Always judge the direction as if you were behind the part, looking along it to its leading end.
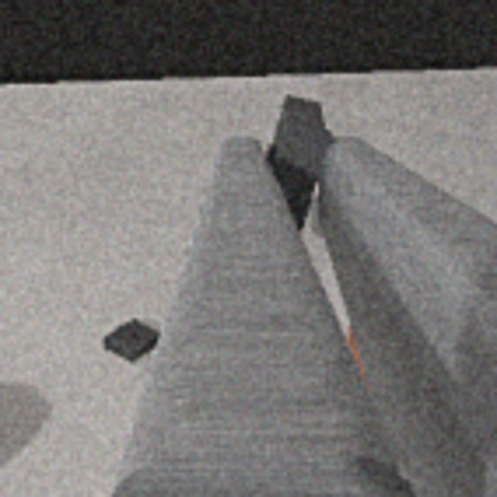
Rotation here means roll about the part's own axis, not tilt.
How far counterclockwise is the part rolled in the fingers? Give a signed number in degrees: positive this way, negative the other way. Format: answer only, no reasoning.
-12.4
